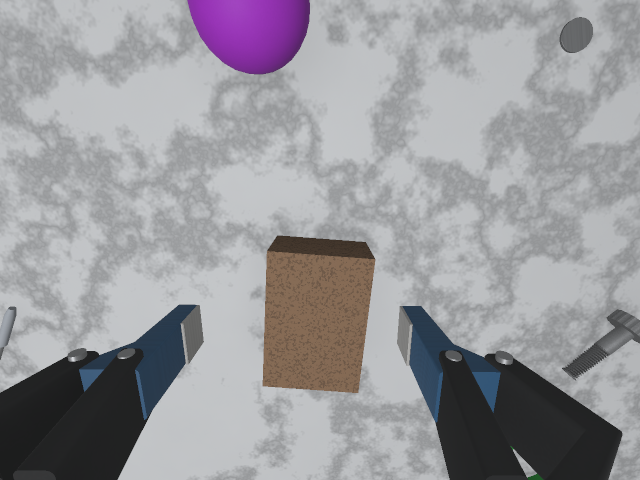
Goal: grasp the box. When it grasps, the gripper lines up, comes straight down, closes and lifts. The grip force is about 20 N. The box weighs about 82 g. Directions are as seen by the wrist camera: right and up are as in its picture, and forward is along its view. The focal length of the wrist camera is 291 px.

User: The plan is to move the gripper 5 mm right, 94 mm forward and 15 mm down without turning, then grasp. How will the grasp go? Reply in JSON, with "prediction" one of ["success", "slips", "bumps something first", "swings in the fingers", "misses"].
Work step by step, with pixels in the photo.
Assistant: Open fingertips: (258, 307) and (371, 307)
Their height above the table: 23 mm
Way in: clear.
The fingers overlap it by 21 mm from their tips.
Width at the pads: 71 mm
Once gripped, the pads press on it head-on.
Weight: about 82 g
Center of mass: (316, 311), 4 mm horizontally from the middle of where it's gripped
The pads can hold that.
Answer: {"prediction": "success"}

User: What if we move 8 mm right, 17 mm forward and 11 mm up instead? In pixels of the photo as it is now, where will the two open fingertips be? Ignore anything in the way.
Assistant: (232, 292) and (405, 293)

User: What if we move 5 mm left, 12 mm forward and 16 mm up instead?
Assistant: (200, 283) and (380, 284)

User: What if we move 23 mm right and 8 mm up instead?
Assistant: (254, 305) and (450, 305)

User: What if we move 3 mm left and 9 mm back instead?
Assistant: (185, 329) and (395, 331)
